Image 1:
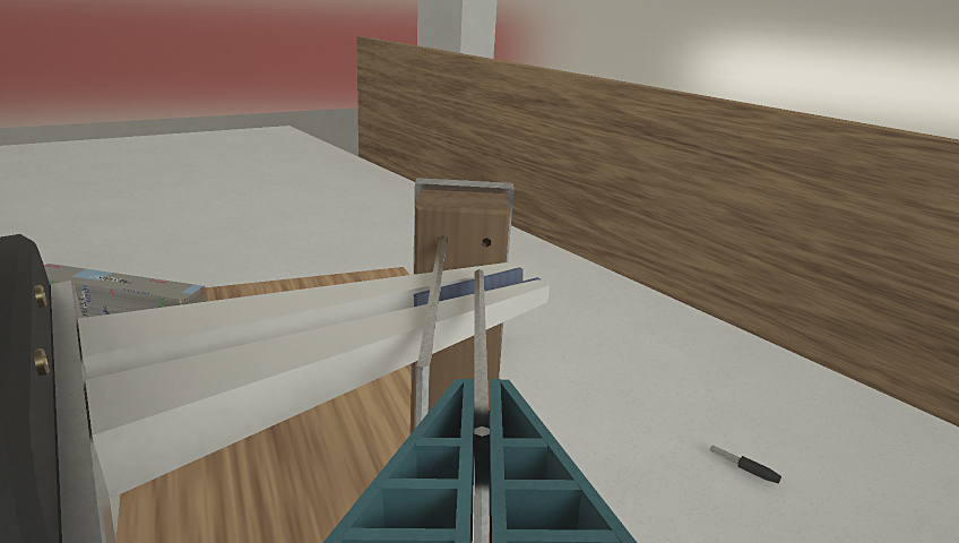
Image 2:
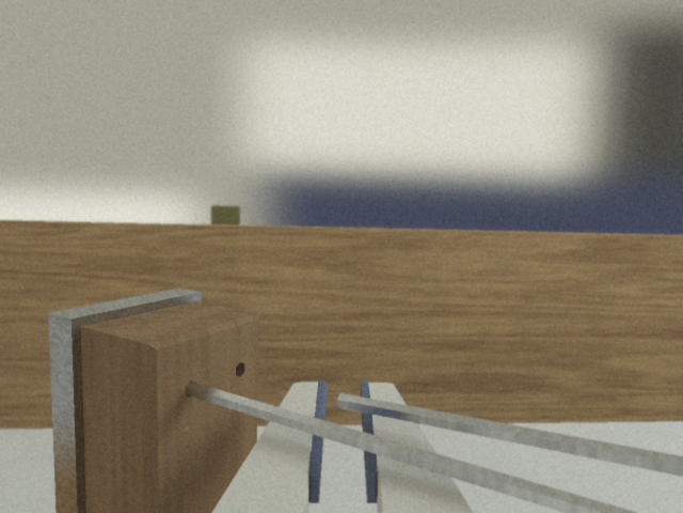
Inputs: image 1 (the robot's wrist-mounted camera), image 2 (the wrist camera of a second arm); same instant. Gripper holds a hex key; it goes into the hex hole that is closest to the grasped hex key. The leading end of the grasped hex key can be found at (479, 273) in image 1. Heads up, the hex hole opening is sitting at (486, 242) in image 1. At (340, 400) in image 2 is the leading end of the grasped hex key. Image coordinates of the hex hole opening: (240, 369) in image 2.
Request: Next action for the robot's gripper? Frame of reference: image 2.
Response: Tilt the hex key's back end 3.4 degrees down in the image, pivoting on its leading end. Turn it 3.0 degrees clockwise, as seen from its back end. Shift the hex key 0.8 mm up in the image and 2.3 mm farther from the camera. Then slide it straight in.
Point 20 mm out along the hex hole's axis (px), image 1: (487, 265)
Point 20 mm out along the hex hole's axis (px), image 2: (317, 389)
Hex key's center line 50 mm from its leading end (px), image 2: (637, 457)
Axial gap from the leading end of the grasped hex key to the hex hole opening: 26.9 mm
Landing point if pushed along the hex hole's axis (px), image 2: (232, 371)
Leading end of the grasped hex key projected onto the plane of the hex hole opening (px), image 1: (479, 241)

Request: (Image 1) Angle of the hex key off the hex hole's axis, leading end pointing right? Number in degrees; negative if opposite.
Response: -0.5
